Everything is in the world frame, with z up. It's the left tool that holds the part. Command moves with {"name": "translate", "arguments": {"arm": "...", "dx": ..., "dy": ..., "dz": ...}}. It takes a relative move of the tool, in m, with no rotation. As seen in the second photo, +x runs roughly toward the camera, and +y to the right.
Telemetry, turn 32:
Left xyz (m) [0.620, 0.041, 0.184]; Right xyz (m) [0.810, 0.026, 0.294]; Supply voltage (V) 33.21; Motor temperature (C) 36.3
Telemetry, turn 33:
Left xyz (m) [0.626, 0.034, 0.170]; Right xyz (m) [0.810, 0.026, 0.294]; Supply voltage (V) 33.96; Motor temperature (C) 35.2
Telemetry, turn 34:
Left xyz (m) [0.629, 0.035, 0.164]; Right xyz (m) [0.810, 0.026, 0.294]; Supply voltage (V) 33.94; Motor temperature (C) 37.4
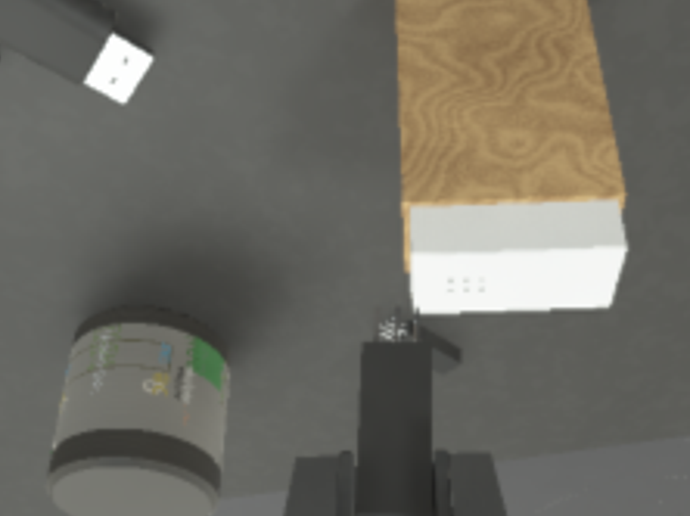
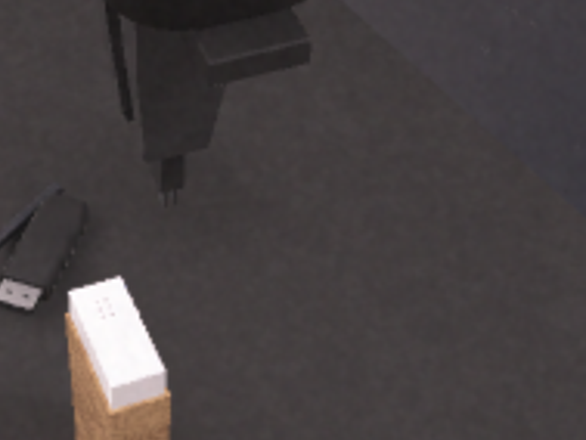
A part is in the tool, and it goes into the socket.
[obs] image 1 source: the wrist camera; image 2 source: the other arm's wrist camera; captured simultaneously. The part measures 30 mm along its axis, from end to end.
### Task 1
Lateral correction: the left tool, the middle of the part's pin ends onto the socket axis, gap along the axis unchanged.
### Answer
{"name": "translate", "arguments": {"arm": "left", "dx": 0.018, "dy": -0.017, "dz": 0.000}}
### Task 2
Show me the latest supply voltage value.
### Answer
33.94 V
